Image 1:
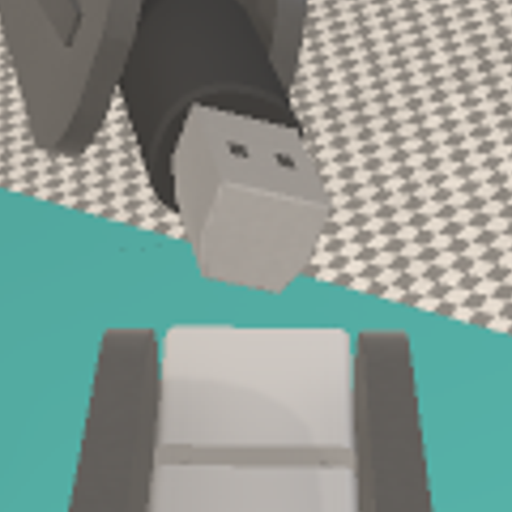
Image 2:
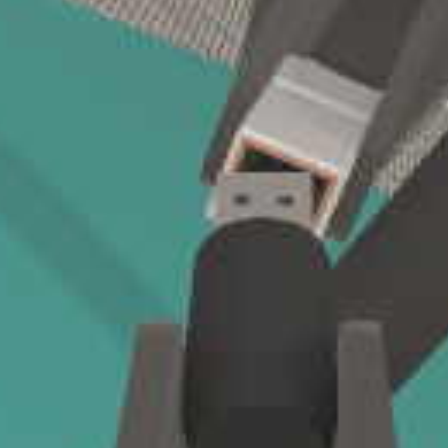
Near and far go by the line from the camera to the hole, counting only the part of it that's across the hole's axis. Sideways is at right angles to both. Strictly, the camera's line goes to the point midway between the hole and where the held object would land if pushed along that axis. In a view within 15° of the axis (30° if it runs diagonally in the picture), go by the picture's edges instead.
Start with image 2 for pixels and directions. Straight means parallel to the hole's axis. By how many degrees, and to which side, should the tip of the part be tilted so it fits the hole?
12° to the right
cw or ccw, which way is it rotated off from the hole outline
ccw
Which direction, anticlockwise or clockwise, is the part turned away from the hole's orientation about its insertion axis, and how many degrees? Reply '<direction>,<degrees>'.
anticlockwise,20
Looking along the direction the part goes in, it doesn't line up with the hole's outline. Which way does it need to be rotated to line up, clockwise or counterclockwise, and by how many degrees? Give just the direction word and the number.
clockwise 20
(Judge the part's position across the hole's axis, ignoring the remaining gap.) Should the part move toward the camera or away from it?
away
